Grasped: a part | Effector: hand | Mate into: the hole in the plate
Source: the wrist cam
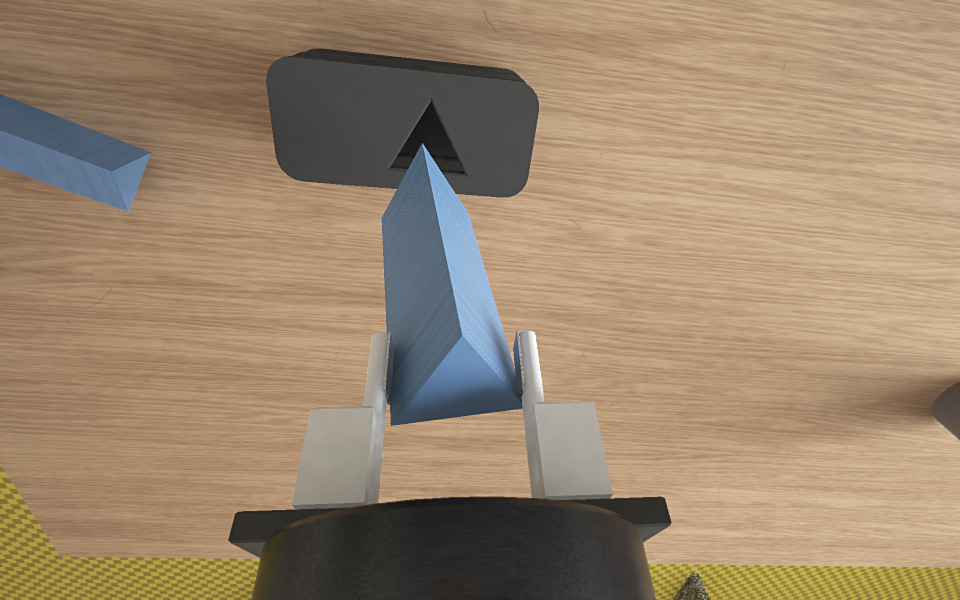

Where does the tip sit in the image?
(424, 192)
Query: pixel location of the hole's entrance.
(428, 149)
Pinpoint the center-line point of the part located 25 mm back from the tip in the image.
(430, 225)
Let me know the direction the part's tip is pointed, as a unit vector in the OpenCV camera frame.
[-0.18, -0.67, 0.72]
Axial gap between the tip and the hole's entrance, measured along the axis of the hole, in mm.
Hard to tell from nearly end-on: about 23 to 48 mm. A side view would settle it.
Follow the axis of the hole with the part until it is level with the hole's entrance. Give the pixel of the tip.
(428, 163)
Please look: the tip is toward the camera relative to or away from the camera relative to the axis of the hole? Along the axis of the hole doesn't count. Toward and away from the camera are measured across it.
Away
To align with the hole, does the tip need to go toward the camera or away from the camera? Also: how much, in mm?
Toward, 6.7 mm
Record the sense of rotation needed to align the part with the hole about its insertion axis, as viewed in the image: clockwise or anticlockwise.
clockwise
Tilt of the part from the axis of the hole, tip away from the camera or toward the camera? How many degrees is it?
Toward, 9°
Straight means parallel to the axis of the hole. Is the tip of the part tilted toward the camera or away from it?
toward
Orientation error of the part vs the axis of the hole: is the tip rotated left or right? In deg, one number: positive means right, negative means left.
-9
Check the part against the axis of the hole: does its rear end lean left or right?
Right
